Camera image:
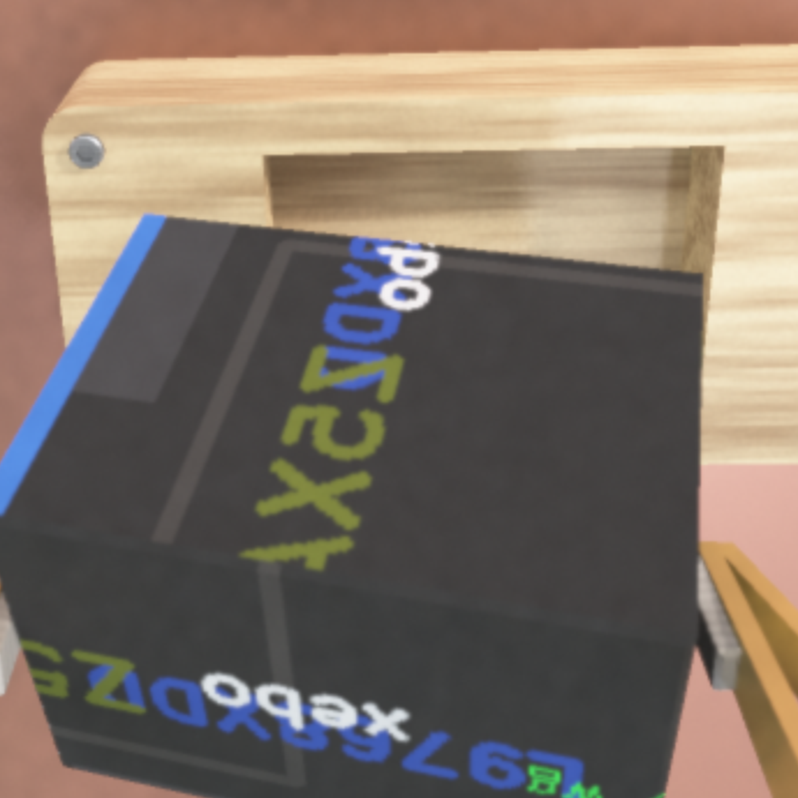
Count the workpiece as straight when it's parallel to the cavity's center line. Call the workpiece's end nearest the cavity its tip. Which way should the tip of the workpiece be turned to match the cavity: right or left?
Left

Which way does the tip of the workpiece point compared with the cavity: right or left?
Right

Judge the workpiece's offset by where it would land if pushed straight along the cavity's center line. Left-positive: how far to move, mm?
-10.3 mm

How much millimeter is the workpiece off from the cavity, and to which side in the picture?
10.3 mm to the left

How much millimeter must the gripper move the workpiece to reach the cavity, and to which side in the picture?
10.3 mm to the right

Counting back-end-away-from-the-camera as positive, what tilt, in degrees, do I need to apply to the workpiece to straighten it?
-13 degrees

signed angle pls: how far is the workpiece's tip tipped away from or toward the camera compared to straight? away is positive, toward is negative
-13°

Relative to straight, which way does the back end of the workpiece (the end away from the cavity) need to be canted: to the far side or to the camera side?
Camera side

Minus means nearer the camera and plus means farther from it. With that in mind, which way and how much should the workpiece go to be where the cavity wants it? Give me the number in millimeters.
+5.3 mm
